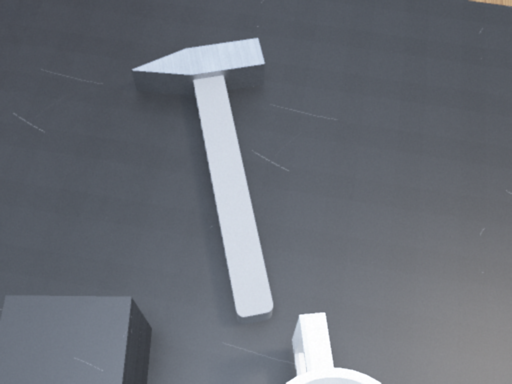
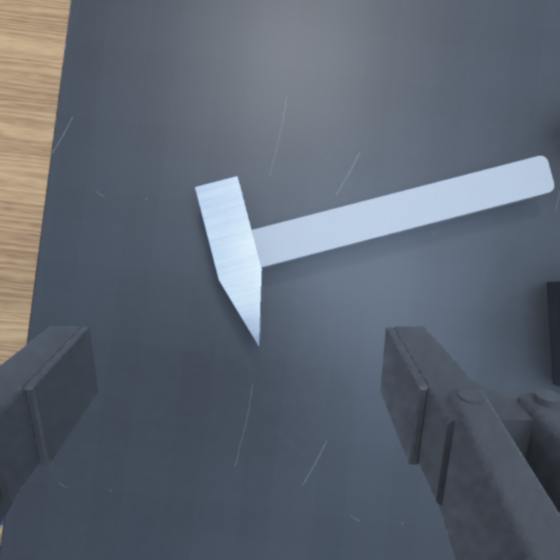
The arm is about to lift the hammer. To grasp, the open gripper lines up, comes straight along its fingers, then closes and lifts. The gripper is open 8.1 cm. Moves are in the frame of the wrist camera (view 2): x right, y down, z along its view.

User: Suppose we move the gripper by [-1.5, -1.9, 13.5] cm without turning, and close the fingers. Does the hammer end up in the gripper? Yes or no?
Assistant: Yes

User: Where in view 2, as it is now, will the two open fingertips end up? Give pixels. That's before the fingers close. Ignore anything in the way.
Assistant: [164, 285] and [304, 285]

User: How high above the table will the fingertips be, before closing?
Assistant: 0.8 cm

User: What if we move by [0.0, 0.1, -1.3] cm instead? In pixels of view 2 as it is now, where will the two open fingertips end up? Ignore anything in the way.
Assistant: [73, 371] and [394, 371]

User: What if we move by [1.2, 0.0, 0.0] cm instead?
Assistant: [136, 359] and [424, 359]

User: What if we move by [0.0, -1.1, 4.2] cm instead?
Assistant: [140, 311] and [357, 311]

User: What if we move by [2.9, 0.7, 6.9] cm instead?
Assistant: [226, 346] and [412, 346]

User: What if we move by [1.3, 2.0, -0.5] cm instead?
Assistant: [134, 436] and [432, 436]

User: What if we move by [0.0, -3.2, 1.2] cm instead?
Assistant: [110, 249] and [373, 250]

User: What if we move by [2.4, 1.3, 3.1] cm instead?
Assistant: [199, 380] and [429, 380]
